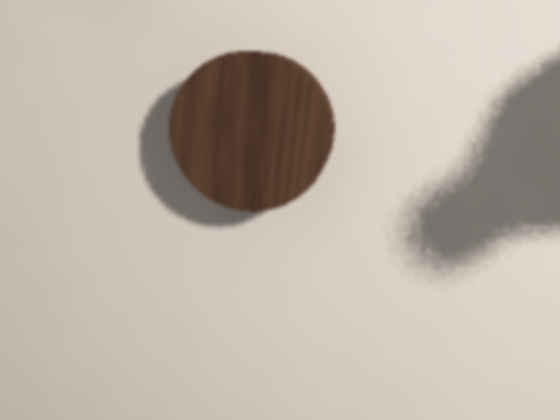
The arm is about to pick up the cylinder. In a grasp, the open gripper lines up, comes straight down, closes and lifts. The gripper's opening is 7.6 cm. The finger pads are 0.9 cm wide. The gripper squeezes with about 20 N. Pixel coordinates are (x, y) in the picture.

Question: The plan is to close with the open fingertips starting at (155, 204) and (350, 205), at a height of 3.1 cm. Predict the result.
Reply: The fingers miss it, and close on air.
